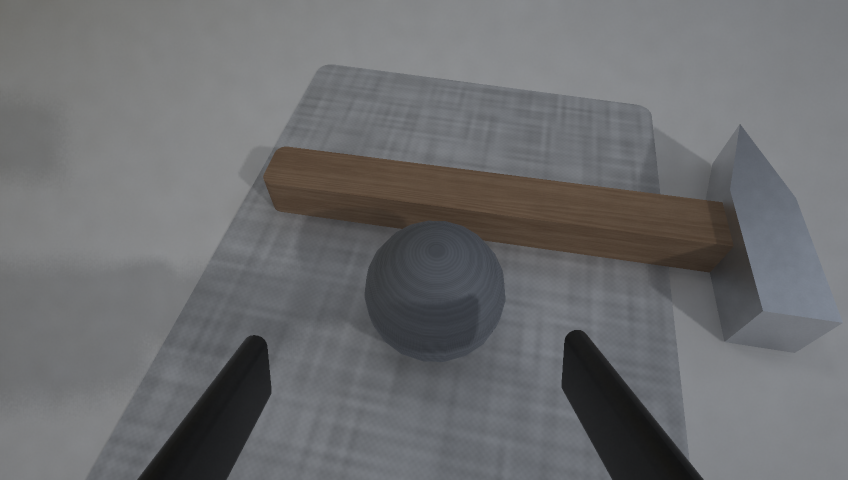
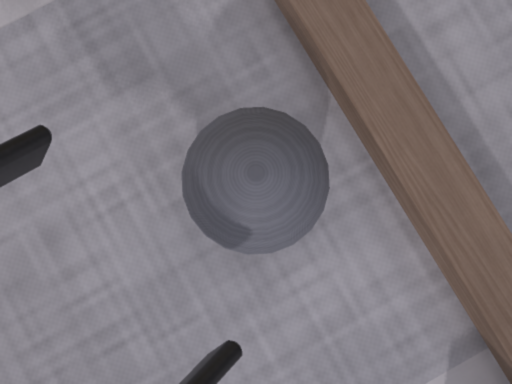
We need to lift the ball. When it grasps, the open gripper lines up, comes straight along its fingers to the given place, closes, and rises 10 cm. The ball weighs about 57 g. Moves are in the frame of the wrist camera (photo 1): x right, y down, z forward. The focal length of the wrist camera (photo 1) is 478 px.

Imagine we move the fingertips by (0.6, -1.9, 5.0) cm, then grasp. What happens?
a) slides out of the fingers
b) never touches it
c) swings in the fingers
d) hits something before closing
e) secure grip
e

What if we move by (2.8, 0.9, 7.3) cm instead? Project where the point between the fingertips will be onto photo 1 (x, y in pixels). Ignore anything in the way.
(482, 341)

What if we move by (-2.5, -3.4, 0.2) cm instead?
(331, 245)

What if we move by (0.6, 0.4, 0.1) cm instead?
(436, 375)
